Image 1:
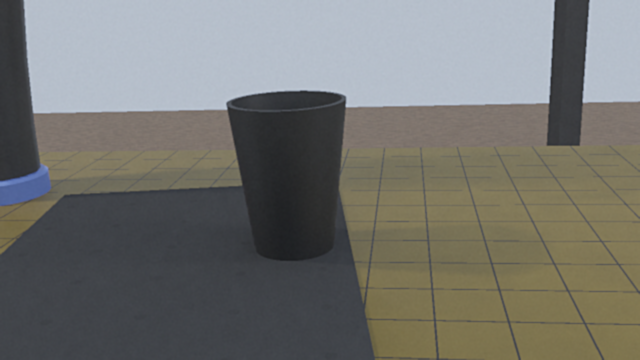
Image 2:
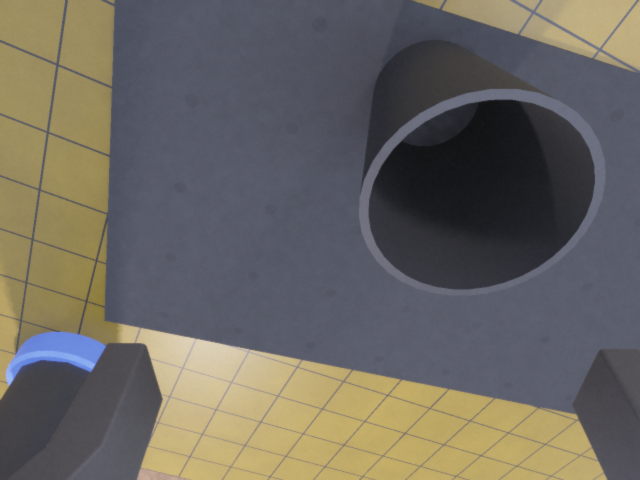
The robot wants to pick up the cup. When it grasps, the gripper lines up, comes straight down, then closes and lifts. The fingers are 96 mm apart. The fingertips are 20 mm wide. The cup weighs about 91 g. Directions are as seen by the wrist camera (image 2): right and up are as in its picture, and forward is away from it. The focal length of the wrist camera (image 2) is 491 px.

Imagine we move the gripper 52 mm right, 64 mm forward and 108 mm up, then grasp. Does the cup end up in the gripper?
No
